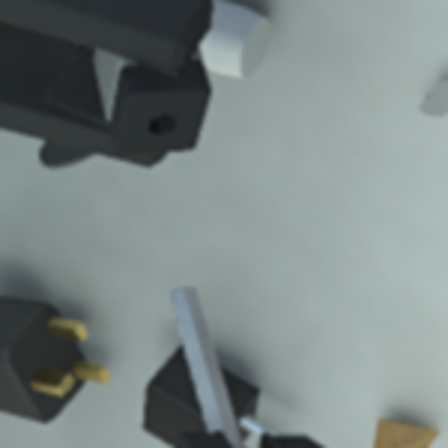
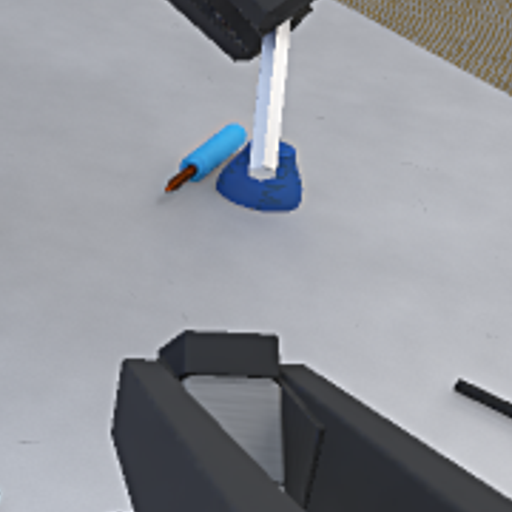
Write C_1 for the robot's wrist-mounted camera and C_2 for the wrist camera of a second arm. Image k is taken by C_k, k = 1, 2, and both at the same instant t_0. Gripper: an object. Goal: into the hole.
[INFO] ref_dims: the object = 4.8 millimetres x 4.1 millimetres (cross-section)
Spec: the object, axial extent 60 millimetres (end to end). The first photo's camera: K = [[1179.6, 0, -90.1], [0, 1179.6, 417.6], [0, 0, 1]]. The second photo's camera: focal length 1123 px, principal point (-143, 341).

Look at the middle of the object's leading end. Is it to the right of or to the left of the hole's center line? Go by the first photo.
Left

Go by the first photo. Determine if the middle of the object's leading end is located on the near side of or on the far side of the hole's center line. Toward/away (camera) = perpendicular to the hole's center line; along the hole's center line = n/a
Far side

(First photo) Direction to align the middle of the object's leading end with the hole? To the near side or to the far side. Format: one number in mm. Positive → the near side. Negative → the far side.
7.5
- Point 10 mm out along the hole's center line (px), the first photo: (174, 170)
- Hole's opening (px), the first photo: (162, 124)
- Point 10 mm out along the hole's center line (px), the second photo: (214, 281)
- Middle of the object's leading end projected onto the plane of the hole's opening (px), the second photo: (269, 343)
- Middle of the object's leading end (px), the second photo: (261, 174)

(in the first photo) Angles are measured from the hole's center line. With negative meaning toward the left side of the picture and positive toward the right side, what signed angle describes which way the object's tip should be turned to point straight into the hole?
+2°

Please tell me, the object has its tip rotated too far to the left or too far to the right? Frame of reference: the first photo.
Too far to the left.
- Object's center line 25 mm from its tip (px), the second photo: (275, 45)

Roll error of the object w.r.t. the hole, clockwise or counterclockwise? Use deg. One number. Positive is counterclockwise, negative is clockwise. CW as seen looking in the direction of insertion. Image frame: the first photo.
14
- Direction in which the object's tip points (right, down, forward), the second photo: [-0.20, 0.93, -0.31]

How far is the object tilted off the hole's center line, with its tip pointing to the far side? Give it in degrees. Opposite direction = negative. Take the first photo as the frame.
-11

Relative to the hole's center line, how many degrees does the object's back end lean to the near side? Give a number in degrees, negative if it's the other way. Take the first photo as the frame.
-11
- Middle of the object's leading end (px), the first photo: (182, 291)
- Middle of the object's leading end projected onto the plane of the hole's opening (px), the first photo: (149, 158)
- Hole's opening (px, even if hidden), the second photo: (216, 342)
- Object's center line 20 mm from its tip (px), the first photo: (215, 405)

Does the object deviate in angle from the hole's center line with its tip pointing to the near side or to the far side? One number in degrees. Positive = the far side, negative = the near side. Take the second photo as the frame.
-9

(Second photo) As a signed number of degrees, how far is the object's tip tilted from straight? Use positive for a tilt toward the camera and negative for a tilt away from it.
+9°

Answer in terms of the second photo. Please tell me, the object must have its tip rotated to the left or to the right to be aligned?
To the right.

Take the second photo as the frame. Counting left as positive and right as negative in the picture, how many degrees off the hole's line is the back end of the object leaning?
-7°
